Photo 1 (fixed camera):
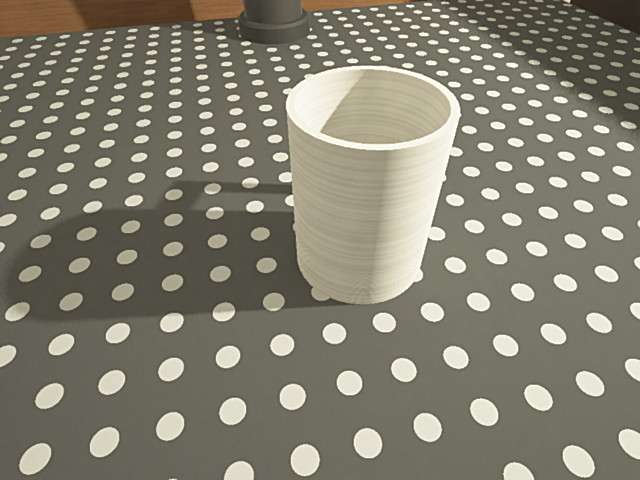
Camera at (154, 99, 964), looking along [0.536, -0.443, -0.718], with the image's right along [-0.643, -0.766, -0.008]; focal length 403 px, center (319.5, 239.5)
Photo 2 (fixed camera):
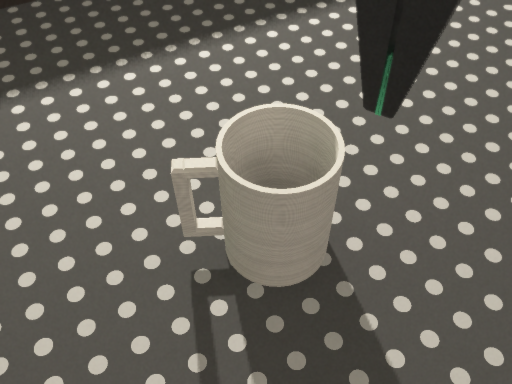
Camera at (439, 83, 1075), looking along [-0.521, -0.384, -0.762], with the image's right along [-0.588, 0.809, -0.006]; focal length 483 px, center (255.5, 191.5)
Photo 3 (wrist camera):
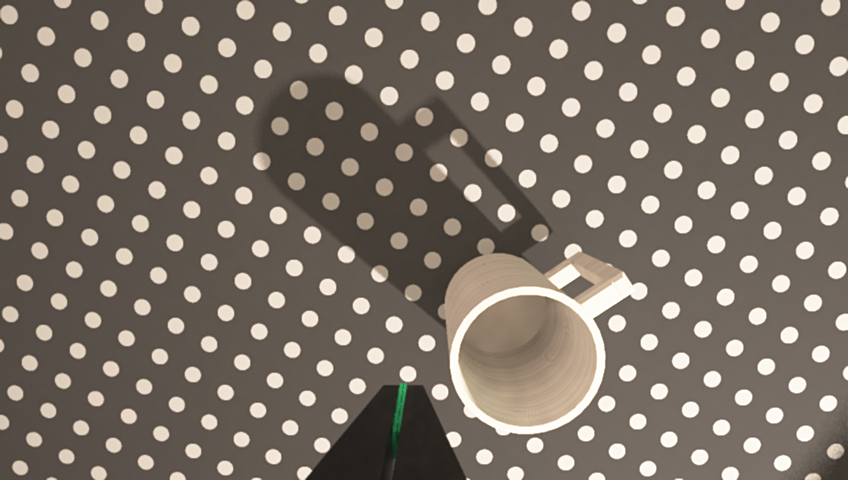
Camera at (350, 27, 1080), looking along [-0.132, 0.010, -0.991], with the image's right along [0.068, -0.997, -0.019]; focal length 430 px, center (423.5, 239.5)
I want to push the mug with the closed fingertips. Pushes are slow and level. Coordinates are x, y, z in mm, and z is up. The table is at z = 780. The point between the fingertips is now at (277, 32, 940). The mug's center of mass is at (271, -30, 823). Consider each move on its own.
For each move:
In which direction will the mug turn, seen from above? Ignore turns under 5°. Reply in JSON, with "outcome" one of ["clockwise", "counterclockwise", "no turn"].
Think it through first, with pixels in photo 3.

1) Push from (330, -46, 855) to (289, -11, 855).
Center of mass: (516, 318)
Path: (569, 232) to (495, 302)
Looking along the push, its line passes 26 mm right of the center of mass.
Pushing on the right turns it counterclockwise.
Answer: {"outcome": "counterclockwise"}

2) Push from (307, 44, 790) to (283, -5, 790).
Center of mass: (516, 318)
Path: (402, 244) to (472, 284)
The line of the push goes through the center of mass.
That leaves almost no lever to turn it.
Answer: {"outcome": "no turn"}
